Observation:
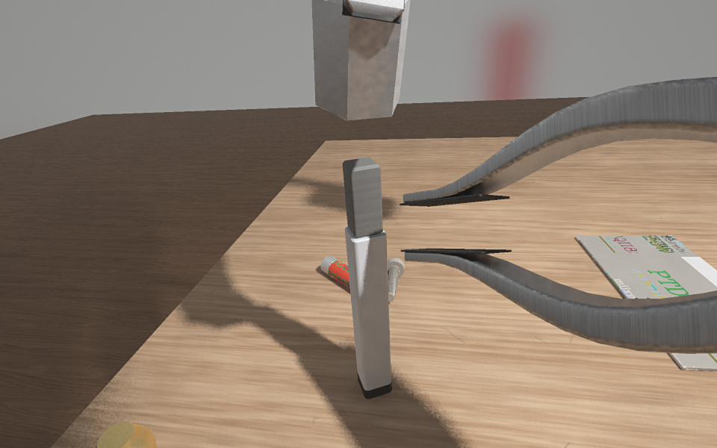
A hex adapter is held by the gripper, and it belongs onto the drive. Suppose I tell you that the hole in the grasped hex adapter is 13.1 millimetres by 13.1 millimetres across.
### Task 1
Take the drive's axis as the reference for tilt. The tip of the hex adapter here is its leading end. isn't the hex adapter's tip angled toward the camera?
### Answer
no

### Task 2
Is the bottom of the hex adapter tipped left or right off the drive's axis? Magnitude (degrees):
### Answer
6° left

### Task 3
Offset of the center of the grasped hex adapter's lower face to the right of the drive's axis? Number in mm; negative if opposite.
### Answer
0

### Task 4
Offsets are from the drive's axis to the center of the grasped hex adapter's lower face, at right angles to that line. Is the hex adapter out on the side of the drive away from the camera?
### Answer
No

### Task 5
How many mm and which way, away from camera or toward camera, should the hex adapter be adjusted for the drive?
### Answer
10 mm away from the camera.

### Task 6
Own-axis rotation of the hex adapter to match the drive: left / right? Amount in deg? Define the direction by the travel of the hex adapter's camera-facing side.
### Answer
2° right

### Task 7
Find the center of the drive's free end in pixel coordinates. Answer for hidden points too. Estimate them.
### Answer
(360, 162)

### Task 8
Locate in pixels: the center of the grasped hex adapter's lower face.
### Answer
(358, 102)

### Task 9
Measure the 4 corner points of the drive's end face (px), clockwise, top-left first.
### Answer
(344, 160), (369, 156), (377, 163), (351, 168)

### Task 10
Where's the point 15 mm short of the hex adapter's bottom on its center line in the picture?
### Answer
(360, 57)

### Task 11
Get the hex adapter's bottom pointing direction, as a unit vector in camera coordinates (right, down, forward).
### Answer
[-0.04, 0.76, 0.65]

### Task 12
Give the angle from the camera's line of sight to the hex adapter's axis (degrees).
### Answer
67

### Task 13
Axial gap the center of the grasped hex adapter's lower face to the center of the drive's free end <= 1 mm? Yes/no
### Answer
no

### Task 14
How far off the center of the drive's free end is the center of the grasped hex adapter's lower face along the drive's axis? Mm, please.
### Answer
25 mm

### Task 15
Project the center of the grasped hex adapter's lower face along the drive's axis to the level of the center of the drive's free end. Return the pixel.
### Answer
(362, 170)
